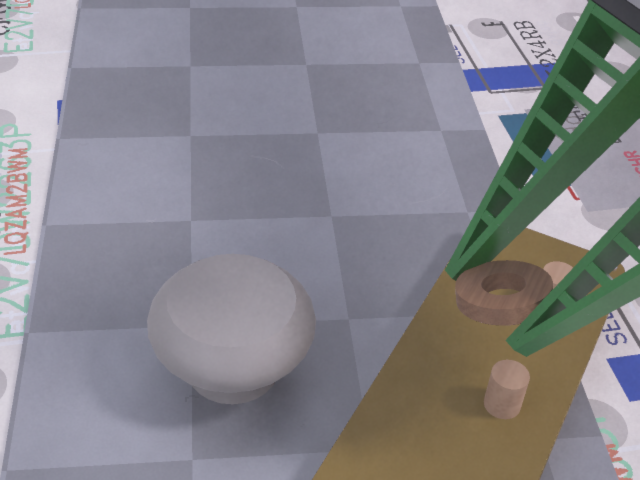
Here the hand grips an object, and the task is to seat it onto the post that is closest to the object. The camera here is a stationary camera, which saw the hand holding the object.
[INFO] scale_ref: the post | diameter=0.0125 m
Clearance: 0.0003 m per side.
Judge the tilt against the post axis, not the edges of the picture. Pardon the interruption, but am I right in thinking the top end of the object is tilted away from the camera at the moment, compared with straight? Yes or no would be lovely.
Yes

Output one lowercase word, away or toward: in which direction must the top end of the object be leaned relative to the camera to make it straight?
toward

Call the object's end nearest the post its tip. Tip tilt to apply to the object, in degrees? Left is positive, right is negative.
+14°

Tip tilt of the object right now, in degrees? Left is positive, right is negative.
-14°

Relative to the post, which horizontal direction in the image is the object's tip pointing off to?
Right

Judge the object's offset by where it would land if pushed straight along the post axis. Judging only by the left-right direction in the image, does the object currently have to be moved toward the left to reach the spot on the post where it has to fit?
No

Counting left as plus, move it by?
-7.8 mm

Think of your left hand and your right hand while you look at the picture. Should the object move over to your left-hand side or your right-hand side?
It should move over to the right-hand side.

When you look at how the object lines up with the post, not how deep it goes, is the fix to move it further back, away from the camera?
Yes
